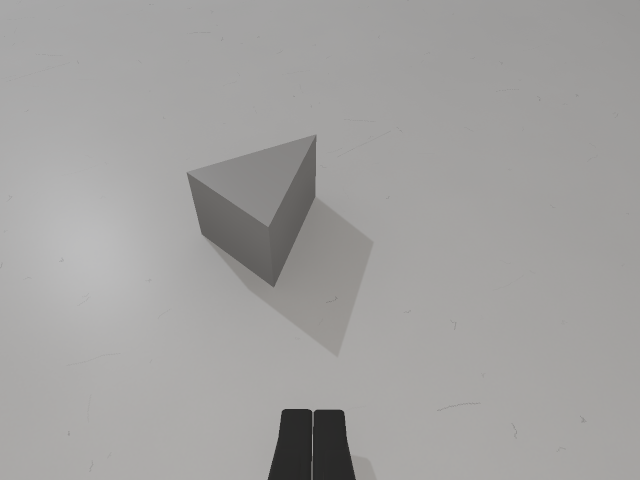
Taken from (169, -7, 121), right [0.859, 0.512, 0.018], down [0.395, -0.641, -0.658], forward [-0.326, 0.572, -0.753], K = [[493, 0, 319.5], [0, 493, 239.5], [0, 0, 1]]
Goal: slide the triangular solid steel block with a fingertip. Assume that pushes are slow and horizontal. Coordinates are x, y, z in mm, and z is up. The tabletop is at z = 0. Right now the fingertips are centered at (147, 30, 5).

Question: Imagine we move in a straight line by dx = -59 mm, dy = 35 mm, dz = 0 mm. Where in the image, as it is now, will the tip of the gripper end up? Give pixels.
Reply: (211, 232)

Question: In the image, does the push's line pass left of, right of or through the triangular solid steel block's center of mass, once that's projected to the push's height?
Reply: Left of it

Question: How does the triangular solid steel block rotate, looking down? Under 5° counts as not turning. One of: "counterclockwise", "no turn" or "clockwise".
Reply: clockwise

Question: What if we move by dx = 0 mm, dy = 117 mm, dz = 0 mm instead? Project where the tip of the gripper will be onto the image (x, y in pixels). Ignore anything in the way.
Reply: (477, 154)

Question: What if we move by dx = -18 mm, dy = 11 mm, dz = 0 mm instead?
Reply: (275, 352)

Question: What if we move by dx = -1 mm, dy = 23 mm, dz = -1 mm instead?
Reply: (355, 351)
